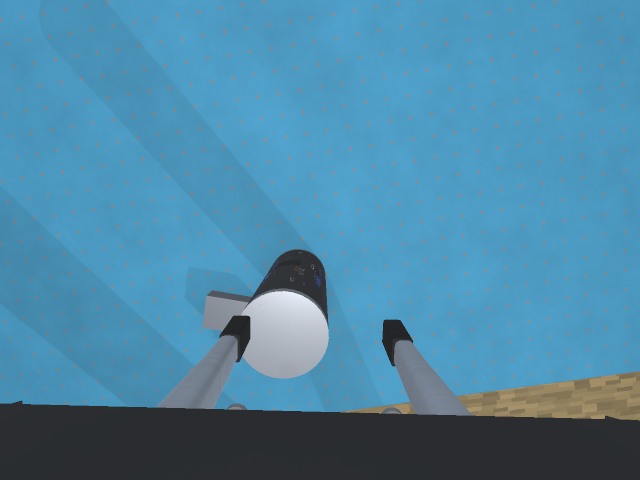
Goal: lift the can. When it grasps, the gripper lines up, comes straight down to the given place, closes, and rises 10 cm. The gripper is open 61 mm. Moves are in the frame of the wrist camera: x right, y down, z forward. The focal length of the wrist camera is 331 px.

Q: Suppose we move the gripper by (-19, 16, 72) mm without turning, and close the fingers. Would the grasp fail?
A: No

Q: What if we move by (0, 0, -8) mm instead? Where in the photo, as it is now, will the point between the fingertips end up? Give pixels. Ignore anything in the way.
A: (316, 334)

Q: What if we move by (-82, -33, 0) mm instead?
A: (139, 258)

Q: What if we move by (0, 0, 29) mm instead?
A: (317, 316)

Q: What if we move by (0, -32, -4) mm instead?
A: (316, 261)

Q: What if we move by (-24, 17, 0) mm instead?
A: (264, 366)

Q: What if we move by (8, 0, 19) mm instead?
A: (331, 319)

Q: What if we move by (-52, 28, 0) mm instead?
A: (204, 390)

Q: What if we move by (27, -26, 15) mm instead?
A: (369, 269)
